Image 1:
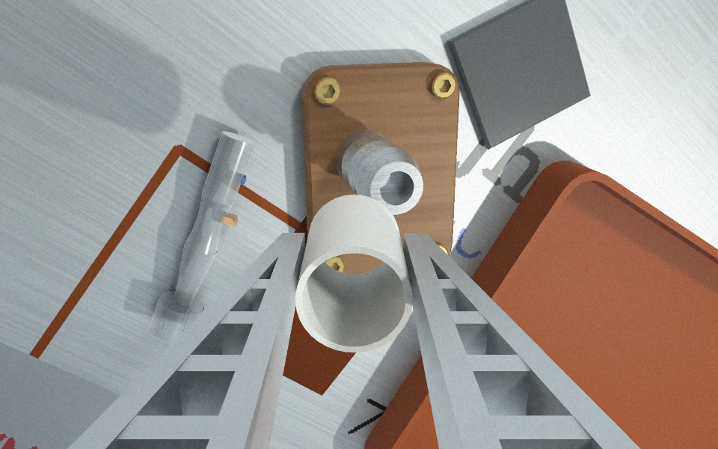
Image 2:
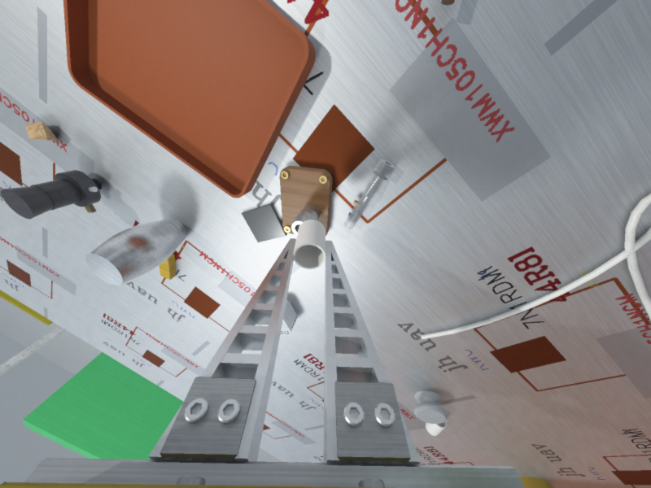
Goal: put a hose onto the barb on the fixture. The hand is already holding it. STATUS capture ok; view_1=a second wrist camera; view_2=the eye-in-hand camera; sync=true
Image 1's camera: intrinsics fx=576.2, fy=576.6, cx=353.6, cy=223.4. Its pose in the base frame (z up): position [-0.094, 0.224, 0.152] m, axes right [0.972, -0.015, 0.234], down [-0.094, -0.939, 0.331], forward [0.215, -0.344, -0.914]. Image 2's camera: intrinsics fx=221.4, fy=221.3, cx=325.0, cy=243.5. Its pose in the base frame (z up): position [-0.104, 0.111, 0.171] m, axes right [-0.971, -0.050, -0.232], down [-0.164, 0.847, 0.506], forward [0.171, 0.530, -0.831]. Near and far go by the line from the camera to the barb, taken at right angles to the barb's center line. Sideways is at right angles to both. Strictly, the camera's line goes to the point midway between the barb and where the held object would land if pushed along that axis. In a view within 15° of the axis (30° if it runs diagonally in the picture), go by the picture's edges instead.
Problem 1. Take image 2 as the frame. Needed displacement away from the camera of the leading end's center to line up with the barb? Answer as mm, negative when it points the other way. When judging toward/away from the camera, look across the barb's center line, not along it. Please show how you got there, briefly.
Image 2: leading end at (311, 231), barb at (299, 228)
Image 1: leading end at (354, 237), barb at (397, 188)
Let g be the gap along the axis, d the offset away from image 2's camera, and s the offset to the right in image 2
s ≈ 8.0 mm
In image 2 it looks -3.3 mm out along the axis: 0.56 g + 0.83 d - 0.04 s = -3.3
In image 1 it looks 13.0 mm across the axis (down is positive): -0.97 d + 0.26 s = 13.0
Solving: g = 11.4 mm, d = -11.3 mm
So: 11.3

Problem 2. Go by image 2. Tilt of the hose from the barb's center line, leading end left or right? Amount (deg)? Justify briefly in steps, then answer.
Leading end at (311, 231)
20 mm back along its center line: (310, 248)
If it were straight, that would be at (302, 247)
The difference has a component of 7.3 px right
At about 1.71 px/mm, that's 7.3 / 1.71 = 4.3 mm
Its rear end leans asin(4.3 / 20) = 12° that way, so its leading end points left
So: left, 12 degrees

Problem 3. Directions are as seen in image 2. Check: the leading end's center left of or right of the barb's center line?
right

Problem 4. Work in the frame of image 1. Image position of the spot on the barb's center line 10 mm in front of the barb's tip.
(412, 202)

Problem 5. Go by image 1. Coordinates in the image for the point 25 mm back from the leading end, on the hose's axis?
(354, 292)

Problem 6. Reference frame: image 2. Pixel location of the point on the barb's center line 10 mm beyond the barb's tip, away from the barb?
(294, 235)

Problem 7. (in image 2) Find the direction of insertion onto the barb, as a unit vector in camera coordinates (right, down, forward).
[0.23, -0.51, 0.83]

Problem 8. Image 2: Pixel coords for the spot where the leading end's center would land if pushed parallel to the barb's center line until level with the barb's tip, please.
(316, 224)

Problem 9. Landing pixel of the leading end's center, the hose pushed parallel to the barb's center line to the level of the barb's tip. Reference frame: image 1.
(341, 219)
